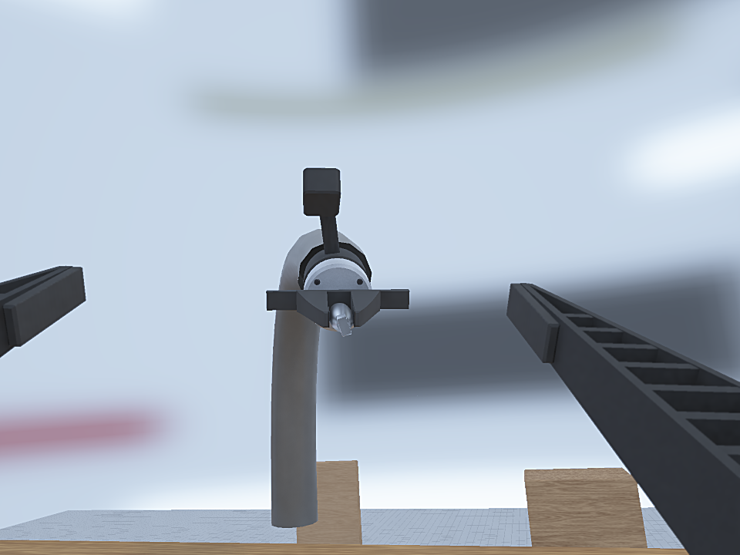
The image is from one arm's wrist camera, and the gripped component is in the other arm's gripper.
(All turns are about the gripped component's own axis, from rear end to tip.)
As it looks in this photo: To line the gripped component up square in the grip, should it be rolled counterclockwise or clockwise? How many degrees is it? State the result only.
18 degrees clockwise

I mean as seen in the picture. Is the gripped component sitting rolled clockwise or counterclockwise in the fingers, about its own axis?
counterclockwise

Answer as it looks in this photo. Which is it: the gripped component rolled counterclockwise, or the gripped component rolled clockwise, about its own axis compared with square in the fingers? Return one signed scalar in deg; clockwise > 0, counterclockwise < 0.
-18
